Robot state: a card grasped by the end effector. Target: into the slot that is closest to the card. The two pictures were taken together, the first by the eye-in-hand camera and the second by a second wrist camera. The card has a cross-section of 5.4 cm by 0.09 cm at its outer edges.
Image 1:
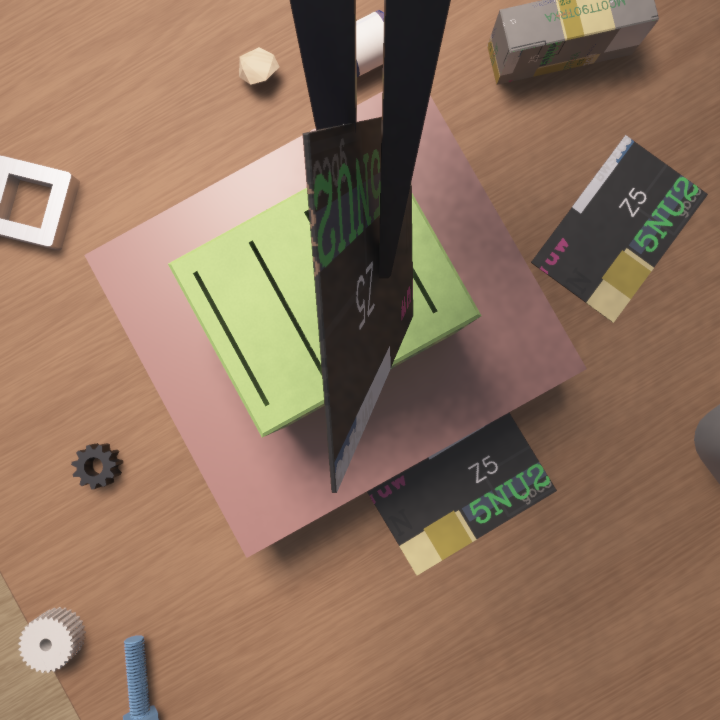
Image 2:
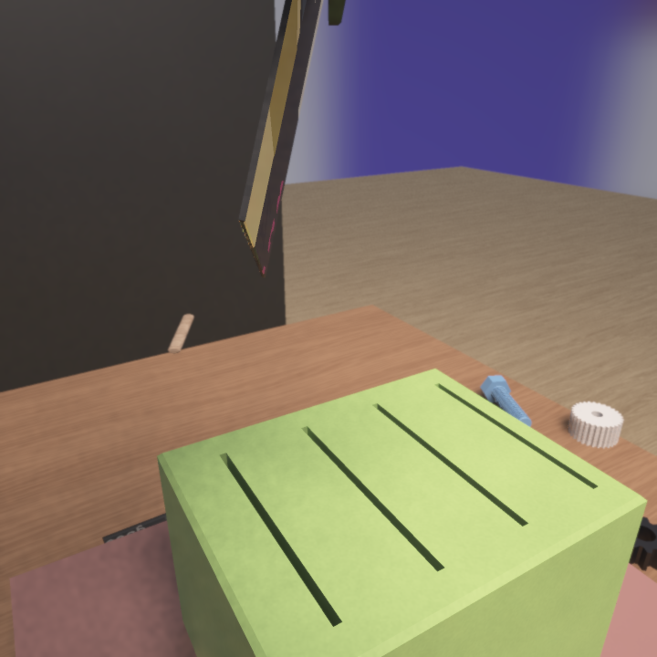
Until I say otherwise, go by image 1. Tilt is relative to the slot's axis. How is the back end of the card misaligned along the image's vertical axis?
Tilted down
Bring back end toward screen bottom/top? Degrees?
Toward screen top, 26°
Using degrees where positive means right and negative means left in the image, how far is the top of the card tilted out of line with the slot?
-12°
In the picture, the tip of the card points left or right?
right
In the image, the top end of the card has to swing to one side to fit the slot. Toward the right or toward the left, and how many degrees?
Toward the right, 12°
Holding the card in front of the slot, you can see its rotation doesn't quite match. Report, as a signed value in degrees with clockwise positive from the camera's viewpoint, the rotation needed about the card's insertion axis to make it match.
-29 degrees
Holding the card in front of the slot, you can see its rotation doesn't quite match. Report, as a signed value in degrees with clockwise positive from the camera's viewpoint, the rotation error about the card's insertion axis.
+29 degrees
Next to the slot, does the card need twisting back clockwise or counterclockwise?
counterclockwise
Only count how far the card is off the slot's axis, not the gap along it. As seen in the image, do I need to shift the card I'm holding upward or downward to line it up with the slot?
upward
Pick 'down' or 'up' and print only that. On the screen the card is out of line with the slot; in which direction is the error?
down
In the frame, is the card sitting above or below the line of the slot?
Below
